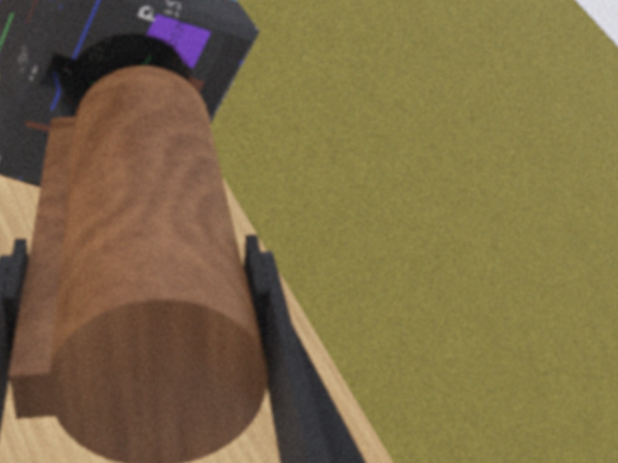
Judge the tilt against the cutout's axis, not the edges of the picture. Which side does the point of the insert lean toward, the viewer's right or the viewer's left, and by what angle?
The viewer's right, 8°

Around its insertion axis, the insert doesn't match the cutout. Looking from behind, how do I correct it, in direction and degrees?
Clockwise by 26°

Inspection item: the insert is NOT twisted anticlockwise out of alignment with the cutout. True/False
False

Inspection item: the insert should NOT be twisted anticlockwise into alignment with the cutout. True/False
True

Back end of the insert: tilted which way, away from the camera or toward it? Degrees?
Toward the camera, 11°

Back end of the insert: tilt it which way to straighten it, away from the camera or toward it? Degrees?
Away from the camera, 11°

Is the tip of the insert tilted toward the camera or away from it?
away
